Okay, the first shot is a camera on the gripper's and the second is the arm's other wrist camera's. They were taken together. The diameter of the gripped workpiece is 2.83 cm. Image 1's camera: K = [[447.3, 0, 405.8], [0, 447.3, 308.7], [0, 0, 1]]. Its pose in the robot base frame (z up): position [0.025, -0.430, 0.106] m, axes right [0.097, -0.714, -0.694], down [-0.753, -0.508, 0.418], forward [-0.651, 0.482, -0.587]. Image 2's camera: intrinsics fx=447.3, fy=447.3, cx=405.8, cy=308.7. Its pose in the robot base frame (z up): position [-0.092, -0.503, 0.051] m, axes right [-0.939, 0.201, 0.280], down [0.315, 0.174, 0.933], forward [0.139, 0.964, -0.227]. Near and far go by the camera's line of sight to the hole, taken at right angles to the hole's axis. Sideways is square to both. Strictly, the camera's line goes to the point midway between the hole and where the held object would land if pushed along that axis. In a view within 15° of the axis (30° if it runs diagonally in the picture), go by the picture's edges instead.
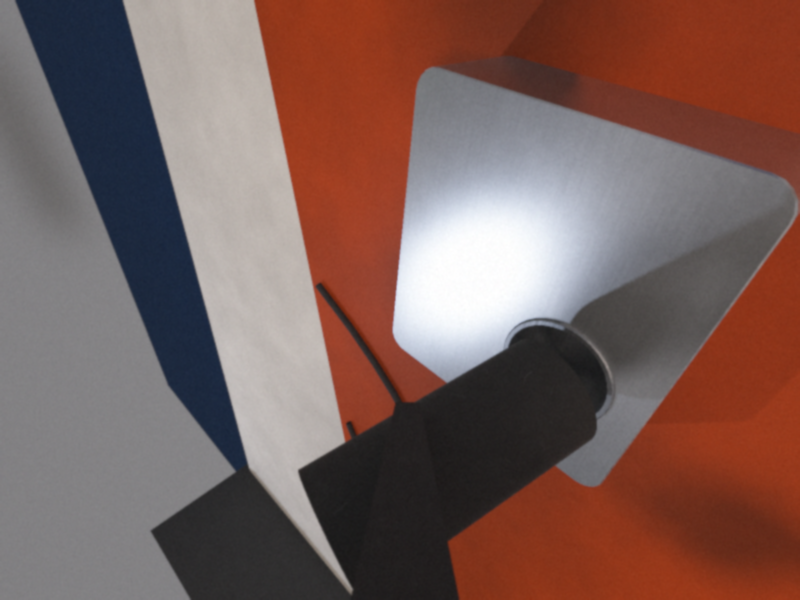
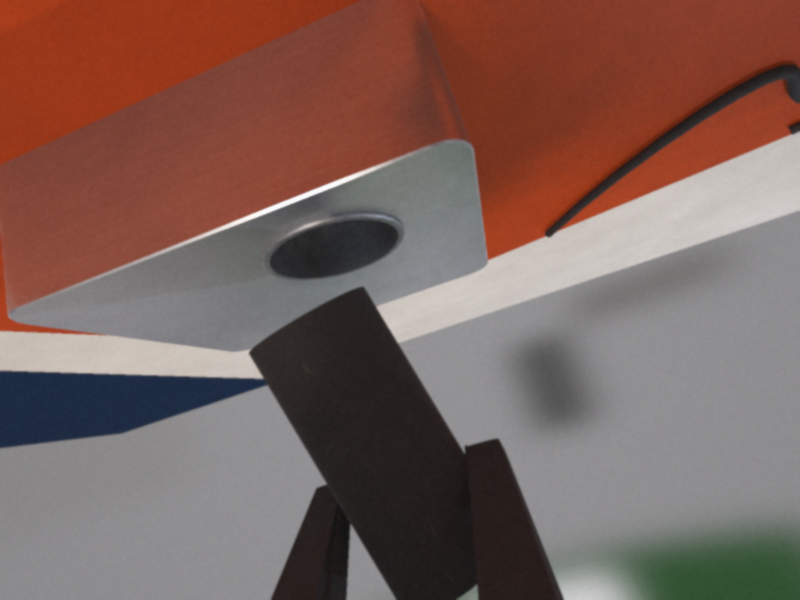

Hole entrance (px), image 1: [553, 373]
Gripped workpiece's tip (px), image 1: [550, 390]
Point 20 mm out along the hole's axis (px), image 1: [513, 412]
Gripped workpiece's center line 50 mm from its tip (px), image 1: [371, 505]
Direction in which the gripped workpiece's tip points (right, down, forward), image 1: [0.85, -0.43, 0.30]
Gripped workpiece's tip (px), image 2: [308, 320]
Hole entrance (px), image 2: [336, 252]
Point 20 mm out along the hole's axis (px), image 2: [358, 333]
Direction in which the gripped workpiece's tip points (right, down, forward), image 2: [-0.52, -0.86, 0.01]
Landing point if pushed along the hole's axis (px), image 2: [293, 259]
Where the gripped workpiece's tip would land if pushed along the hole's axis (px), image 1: [578, 361]
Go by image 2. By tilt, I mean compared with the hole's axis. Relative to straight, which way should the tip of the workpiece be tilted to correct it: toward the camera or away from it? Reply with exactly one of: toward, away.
away
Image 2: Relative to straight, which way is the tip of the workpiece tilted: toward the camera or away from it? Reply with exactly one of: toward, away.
toward
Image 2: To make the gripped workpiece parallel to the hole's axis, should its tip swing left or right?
Right
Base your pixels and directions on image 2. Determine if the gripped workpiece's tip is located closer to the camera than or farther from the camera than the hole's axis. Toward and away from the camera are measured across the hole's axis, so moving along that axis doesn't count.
Closer
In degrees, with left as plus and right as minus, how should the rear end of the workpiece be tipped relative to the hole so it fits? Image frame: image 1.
-11°
